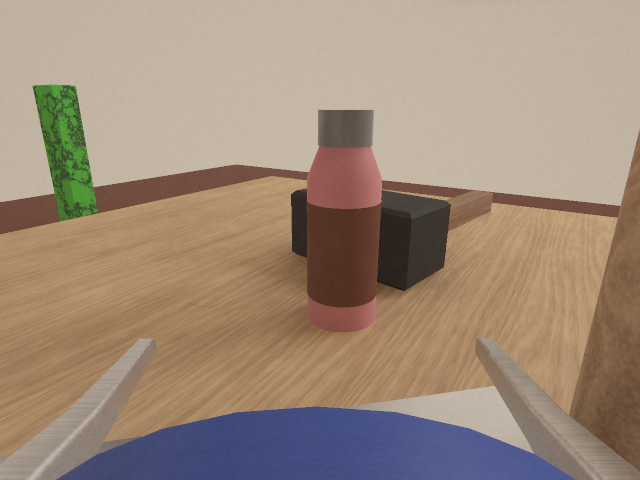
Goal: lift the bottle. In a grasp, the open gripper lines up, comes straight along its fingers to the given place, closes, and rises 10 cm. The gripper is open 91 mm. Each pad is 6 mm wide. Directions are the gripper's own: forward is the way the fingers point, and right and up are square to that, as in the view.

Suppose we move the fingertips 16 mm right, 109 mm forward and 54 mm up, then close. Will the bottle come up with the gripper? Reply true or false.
true

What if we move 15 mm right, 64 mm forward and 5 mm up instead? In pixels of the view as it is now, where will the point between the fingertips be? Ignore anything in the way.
(352, 252)

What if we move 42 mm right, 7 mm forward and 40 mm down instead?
(441, 437)
